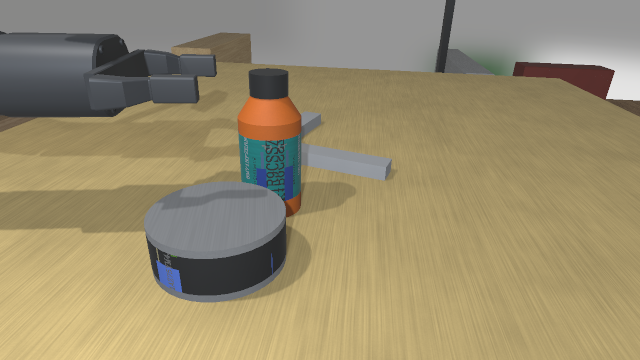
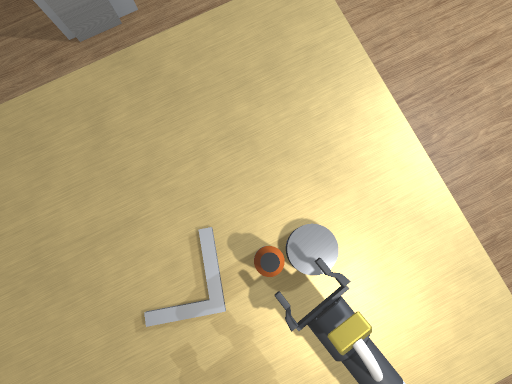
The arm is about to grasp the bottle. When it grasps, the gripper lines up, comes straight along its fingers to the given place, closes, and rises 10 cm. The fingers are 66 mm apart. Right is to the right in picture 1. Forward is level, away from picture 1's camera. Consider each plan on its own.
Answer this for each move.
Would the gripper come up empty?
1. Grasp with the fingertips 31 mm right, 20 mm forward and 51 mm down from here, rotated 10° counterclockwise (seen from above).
No
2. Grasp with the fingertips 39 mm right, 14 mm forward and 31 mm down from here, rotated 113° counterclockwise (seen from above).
No
